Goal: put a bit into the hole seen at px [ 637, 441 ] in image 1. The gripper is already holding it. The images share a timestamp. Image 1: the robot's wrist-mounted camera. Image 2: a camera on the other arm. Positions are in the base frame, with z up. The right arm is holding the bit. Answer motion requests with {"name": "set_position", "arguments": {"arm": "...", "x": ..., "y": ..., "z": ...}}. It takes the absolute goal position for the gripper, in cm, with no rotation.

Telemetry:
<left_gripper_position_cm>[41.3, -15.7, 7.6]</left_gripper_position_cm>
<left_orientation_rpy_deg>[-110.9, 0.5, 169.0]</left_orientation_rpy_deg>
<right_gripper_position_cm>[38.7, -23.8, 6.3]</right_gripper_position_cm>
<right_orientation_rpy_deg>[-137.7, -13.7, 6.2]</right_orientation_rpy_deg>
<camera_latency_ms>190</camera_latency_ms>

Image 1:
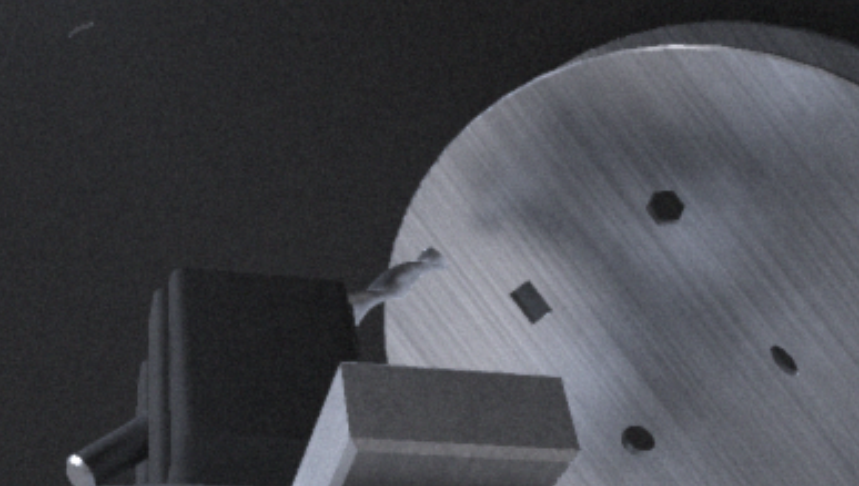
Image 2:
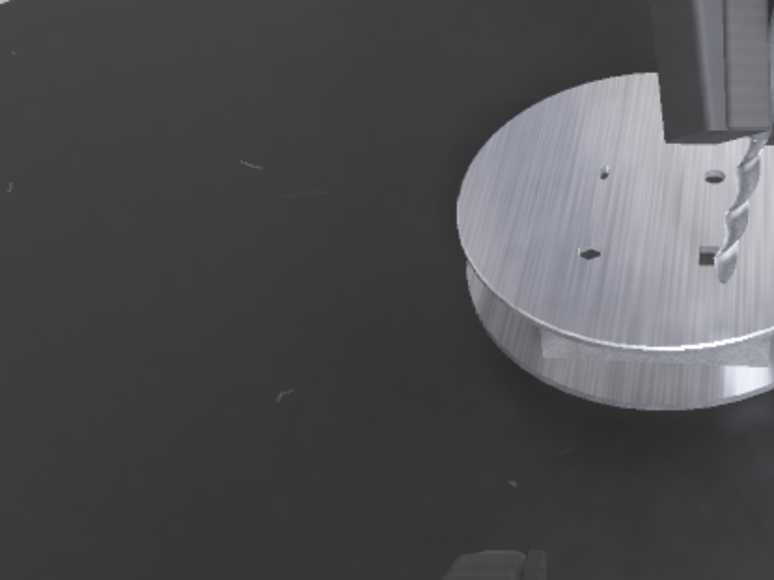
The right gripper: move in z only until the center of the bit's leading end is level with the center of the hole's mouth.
{"name": "set_position", "arguments": {"arm": "right", "x": 38.7, "y": -23.8, "z": 5.5}}

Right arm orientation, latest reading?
[-137.7, -13.7, 6.2]

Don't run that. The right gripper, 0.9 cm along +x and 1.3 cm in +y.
{"name": "set_position", "arguments": {"arm": "right", "x": 39.6, "y": -22.5, "z": 6.3}}
